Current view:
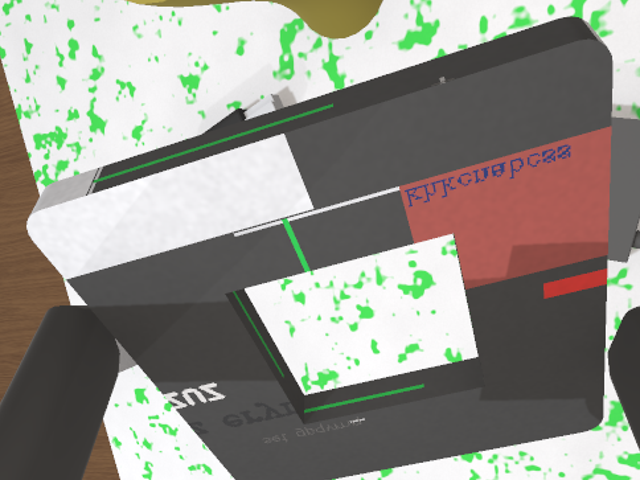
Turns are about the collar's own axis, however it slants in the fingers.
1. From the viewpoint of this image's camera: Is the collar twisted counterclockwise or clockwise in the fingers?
Counterclockwise
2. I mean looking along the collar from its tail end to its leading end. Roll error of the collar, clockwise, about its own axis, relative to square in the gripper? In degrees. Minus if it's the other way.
-17
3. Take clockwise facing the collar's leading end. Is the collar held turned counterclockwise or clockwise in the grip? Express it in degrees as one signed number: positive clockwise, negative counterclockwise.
17
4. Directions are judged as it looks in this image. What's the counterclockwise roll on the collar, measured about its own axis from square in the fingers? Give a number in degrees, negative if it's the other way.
17
